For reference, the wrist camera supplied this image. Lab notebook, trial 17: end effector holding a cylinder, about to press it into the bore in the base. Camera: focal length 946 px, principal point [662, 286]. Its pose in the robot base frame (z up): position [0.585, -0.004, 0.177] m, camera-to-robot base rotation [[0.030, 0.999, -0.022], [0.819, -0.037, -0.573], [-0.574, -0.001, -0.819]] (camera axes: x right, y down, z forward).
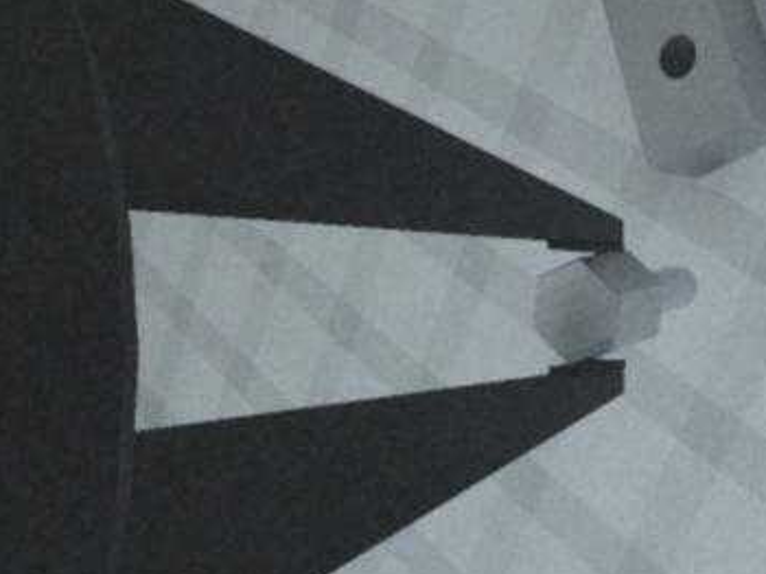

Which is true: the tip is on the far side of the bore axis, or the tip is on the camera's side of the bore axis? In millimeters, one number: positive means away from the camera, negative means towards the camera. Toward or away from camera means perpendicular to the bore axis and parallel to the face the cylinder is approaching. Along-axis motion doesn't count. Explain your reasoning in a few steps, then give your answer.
Tip at [679, 286], bore at [677, 56]
Gap along the axis ≈ 3.6 mm
Pushed straight in, it lands at [688, 286]
Its miss has a component of 51.4 px towards the camera
Scale that way ≈ 3.83 px/mm
Offset = 51.4 / 3.83 = 13.4 mm
Final answer: -13.4

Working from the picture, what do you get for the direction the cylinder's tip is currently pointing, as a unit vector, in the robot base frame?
[-0.12, -0.13, -0.99]

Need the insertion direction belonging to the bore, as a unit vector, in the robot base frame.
[0.00, 0.00, -1.00]

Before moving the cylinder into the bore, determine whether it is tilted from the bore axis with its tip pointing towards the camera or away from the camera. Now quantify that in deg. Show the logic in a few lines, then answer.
Tip at [679, 286]
30 mm back along its center line: [606, 304]
If it were straight, that would be at [588, 286]
The difference has a component of 19.7 px towards the camera
At about 4.3 px/mm, that's 19.7 / 4.3 = 4.6 mm
Its back end leans asin(4.6 / 30) = 9° that way, so its tip points away from the camera
Final answer: 9 deg away

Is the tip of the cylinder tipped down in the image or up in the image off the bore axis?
up

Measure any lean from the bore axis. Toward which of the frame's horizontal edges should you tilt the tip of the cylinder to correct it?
Toward the bottom edge

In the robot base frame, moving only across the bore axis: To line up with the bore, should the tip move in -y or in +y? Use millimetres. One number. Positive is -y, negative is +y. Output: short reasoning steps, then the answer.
Move down in the image ≈ -47.9 mm, along [0.97, -0.25, 0.00]
Move away from the camera ≈ 13.4 mm, along [-0.25, -0.97, 0.00]
y: -47.9 × -0.25 + 13.4 × -0.97 = -1.0 mm
Final answer: 1.0

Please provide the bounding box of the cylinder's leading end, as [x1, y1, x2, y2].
[660, 265, 697, 307]

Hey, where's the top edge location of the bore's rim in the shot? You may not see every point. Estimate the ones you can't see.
[681, 33]

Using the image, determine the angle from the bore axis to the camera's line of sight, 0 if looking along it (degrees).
36

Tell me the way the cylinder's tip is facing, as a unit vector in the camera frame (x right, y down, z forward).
[0.46, -0.11, 0.88]

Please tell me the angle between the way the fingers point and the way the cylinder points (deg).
8

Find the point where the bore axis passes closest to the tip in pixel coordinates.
[668, 53]
